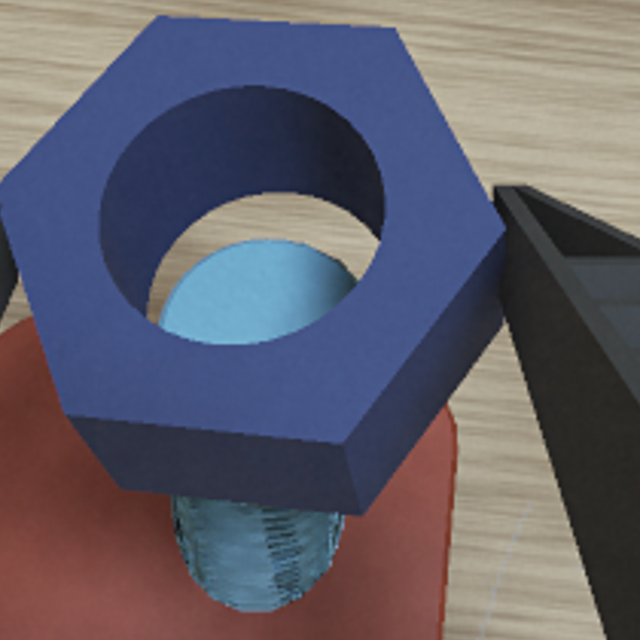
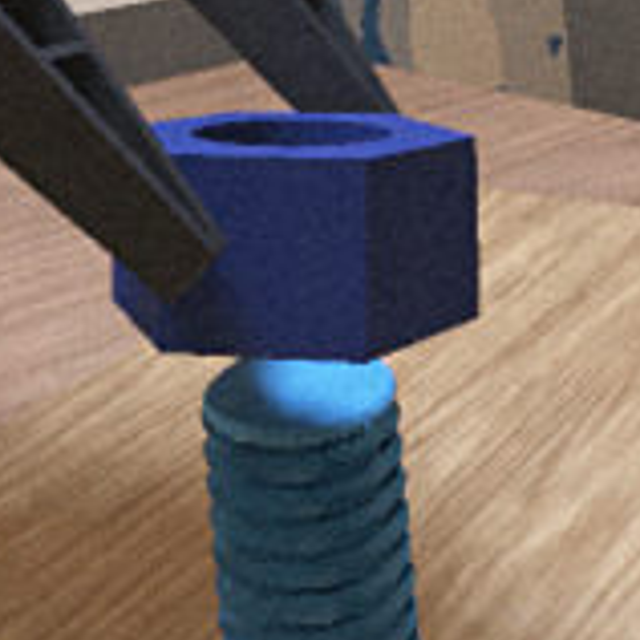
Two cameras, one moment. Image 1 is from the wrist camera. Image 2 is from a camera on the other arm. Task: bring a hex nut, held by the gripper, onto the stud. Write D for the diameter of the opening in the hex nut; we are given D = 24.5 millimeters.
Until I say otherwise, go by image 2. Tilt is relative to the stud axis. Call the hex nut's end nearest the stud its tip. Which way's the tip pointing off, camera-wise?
Toward the camera.
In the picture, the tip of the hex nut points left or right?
left
